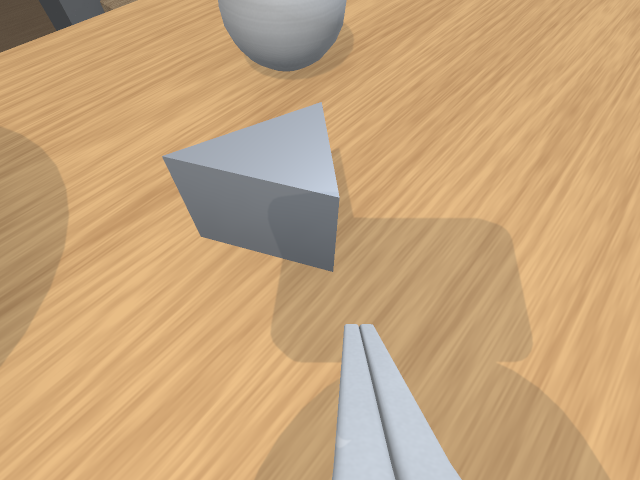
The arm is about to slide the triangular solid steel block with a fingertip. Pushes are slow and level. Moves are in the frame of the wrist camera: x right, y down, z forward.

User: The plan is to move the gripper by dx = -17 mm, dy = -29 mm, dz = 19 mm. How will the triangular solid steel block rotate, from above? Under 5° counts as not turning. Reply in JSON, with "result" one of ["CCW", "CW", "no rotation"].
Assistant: {"result": "CCW"}

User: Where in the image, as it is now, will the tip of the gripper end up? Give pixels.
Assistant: [295, 229]

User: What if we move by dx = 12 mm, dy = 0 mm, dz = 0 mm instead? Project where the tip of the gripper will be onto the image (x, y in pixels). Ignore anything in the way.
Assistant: [407, 342]

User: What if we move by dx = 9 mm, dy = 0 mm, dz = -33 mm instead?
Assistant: [438, 407]

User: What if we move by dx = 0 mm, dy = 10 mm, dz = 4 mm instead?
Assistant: [355, 379]
